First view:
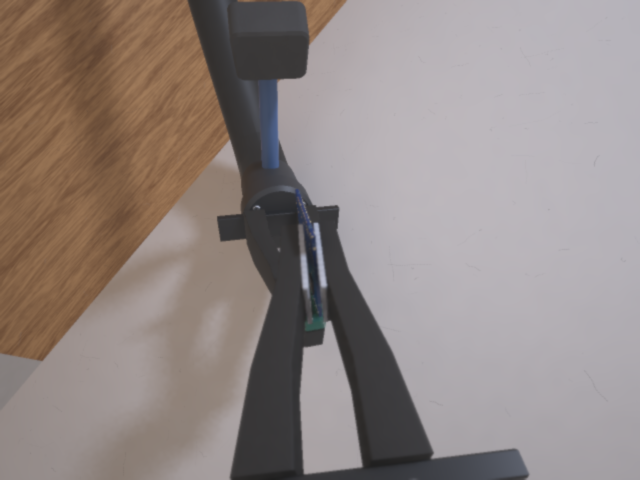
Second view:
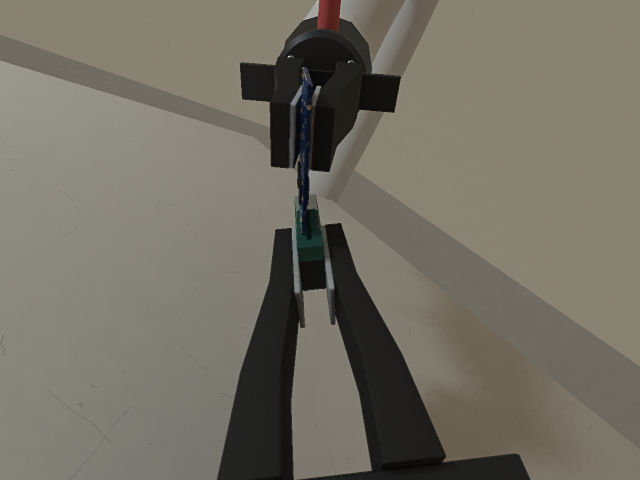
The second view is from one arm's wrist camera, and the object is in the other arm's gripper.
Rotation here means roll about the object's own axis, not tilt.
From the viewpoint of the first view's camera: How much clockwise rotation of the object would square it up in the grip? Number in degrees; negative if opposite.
9

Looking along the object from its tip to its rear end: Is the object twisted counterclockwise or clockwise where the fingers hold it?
Clockwise

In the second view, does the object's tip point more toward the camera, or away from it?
Away

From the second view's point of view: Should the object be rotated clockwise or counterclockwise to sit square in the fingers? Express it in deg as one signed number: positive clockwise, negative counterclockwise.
9

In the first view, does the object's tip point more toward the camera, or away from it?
Away

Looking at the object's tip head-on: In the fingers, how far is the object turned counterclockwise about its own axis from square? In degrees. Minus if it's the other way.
-9
